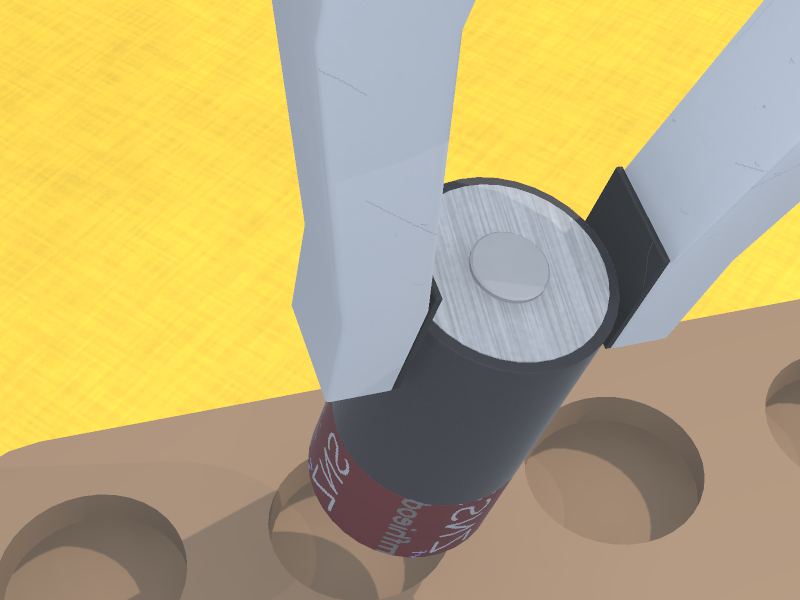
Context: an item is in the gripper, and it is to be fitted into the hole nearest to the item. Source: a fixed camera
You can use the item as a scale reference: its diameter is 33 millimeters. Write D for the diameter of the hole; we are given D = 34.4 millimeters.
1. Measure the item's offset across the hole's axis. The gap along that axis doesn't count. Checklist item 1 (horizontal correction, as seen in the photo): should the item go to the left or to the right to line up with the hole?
Left

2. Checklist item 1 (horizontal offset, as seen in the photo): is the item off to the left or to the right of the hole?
Right

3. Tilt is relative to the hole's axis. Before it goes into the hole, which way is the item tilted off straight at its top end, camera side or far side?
Camera side

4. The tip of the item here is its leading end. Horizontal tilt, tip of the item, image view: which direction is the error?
Left

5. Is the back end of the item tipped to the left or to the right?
right

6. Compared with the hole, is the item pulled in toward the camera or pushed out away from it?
Pulled in
